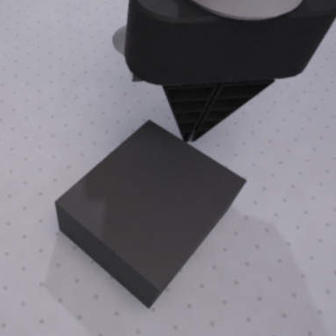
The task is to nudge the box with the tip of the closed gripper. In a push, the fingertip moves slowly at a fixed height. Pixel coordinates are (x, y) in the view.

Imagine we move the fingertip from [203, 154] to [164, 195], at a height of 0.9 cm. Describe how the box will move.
It slides along with almost no turn.
